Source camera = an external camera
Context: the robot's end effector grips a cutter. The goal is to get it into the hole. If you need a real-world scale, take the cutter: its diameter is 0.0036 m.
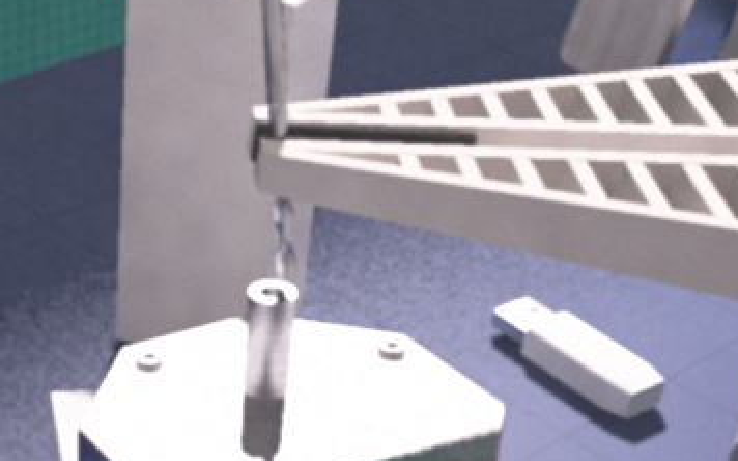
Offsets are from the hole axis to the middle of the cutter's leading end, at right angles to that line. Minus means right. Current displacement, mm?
-2.3 mm

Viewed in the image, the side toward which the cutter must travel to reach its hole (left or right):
Left

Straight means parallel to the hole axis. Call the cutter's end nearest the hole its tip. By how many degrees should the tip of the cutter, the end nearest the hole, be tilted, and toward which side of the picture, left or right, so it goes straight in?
7° to the left

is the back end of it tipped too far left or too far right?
left

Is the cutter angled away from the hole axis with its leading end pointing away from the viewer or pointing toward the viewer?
toward

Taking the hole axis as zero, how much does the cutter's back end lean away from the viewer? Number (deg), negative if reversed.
6

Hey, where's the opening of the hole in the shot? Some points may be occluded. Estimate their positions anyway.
(272, 292)

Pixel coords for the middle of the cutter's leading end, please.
(286, 280)

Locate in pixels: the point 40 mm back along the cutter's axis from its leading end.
(275, 58)

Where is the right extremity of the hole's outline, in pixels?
(286, 293)

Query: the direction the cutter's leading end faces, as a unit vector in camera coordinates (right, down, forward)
[0.11, 0.89, 0.43]

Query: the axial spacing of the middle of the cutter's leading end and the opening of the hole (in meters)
0.0022 m

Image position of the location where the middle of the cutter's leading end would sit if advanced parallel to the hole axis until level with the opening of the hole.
(285, 291)
